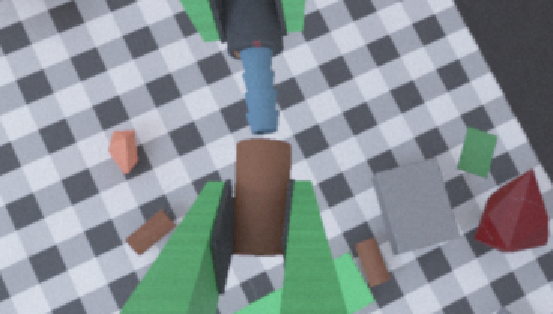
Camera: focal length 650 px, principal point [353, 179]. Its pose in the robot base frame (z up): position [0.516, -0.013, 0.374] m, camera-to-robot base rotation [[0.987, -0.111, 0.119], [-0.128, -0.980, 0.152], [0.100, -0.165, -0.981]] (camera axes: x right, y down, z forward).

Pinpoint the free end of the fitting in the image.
[265, 132]
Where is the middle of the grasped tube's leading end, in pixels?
[264, 144]
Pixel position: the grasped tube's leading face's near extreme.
[263, 137]
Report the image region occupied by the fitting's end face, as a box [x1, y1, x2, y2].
[251, 129, 278, 135]
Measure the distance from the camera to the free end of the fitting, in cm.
15.5 cm
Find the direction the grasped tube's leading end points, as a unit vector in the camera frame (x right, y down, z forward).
[0.00, -0.99, 0.17]
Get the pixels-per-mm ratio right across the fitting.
4.3
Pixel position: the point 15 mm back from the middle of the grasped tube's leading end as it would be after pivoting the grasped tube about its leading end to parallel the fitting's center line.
[271, 209]
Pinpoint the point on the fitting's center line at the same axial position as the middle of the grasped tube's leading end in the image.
[266, 147]
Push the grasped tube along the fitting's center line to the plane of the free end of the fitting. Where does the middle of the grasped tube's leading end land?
[262, 128]
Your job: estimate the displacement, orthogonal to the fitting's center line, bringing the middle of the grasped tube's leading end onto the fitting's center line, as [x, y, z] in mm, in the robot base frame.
[0.5, 0.1, -4.3]
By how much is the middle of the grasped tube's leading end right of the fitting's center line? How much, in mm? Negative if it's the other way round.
-0.5
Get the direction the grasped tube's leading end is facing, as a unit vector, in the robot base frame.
[0.13, 0.99, 0.00]
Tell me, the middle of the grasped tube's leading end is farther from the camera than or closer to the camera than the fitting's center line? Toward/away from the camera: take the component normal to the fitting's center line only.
closer
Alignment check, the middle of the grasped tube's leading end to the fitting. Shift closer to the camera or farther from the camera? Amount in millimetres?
4.3 mm farther
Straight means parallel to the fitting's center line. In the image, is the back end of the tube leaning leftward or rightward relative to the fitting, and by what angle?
Leftward, 8°
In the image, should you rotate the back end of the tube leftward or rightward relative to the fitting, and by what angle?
Rightward, 8°
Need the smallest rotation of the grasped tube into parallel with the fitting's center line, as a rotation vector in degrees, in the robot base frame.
[2, 0, 8]
